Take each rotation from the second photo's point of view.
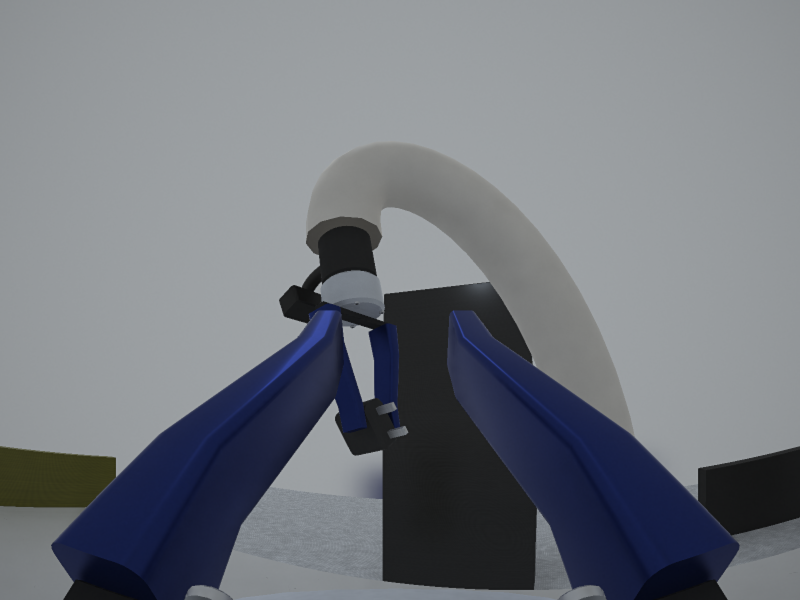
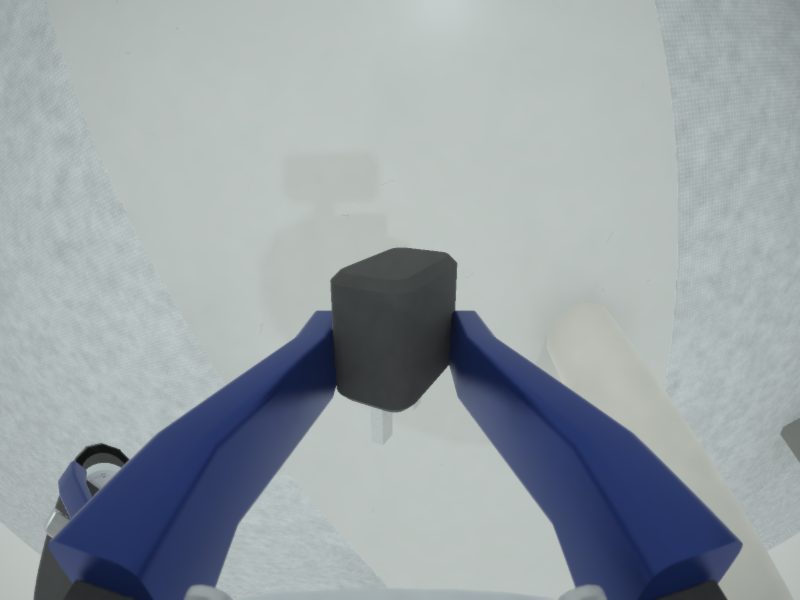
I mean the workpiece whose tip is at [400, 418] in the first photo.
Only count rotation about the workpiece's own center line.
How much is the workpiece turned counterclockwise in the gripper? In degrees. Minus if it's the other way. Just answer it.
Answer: -27.8

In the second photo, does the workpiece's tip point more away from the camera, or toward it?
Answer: away
